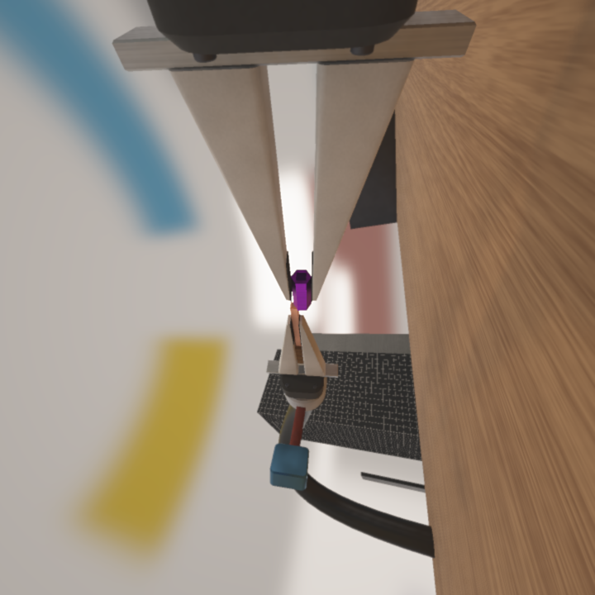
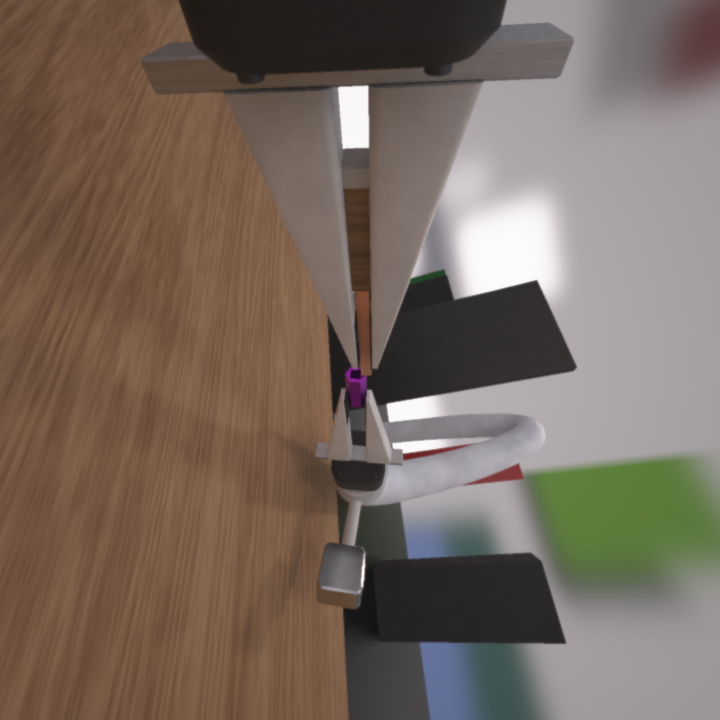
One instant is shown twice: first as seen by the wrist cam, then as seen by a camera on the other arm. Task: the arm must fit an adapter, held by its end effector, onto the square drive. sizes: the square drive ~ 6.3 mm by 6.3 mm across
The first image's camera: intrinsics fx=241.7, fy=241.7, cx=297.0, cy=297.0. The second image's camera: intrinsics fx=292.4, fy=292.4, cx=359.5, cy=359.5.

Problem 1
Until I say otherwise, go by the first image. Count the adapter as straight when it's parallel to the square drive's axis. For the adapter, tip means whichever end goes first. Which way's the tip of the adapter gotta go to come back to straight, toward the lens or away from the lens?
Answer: Toward
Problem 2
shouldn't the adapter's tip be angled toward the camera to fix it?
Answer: yes
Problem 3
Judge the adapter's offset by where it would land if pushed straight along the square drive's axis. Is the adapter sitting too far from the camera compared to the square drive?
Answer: No
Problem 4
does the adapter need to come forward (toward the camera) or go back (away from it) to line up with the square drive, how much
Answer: back, 1.7 mm
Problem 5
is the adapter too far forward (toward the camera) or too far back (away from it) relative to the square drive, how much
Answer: too far forward, 1.7 mm
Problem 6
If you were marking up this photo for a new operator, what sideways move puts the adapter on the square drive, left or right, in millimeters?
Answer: Left, 6.7 mm
